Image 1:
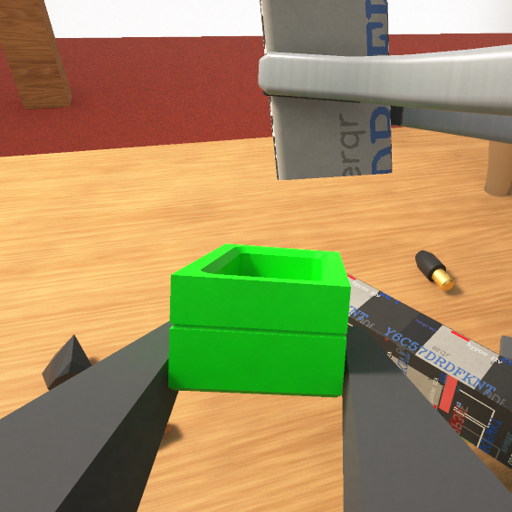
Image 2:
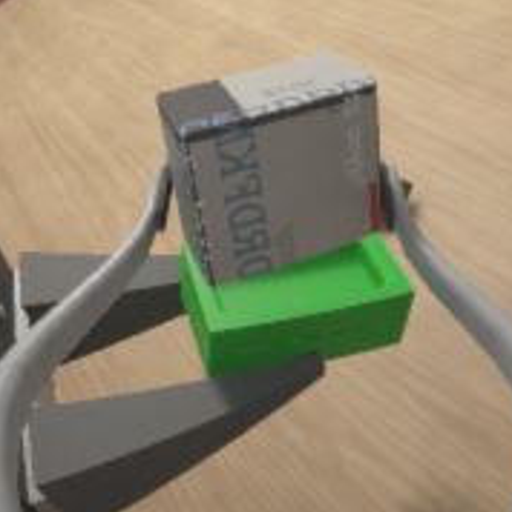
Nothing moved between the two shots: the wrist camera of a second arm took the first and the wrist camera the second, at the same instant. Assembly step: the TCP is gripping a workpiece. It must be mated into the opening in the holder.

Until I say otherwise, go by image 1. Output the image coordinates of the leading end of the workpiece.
(327, 165)

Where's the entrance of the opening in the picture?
(275, 260)

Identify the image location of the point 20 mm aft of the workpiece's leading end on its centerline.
(321, 83)

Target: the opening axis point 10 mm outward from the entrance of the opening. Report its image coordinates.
(277, 225)

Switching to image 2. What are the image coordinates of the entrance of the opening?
(296, 267)

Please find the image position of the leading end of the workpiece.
(282, 234)

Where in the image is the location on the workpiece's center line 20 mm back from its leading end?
(274, 172)

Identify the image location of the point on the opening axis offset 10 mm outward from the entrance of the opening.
(299, 244)

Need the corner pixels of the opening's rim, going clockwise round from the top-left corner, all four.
(204, 250), (355, 226), (389, 281), (226, 312)

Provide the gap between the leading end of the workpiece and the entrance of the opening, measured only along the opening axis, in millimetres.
27.4

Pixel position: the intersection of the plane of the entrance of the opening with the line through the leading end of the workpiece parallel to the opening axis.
(274, 302)

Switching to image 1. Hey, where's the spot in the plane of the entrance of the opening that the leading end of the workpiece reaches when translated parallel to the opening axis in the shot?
(319, 269)

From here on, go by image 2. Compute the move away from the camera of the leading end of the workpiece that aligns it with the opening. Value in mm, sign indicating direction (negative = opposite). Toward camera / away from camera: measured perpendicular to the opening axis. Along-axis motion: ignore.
+16.1

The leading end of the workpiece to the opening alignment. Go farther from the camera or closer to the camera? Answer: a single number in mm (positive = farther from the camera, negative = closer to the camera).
+16.1

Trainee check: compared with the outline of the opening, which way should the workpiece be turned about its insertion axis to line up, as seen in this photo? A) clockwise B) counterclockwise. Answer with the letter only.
A

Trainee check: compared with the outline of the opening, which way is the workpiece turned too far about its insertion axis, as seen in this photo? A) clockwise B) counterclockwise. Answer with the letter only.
B

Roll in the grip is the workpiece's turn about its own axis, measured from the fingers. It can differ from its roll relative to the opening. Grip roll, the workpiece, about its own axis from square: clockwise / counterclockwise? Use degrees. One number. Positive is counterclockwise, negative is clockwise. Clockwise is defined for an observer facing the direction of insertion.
+21

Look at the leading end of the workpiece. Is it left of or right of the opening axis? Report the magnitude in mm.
5.0 mm left

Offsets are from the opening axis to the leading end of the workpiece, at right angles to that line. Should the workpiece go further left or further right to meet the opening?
right

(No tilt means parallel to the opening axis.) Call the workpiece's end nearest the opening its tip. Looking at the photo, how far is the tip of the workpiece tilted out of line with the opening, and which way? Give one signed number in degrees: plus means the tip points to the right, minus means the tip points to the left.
11°

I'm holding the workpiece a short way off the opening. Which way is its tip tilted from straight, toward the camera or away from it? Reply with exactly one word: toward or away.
toward

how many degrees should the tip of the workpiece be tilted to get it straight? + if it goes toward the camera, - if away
-4°
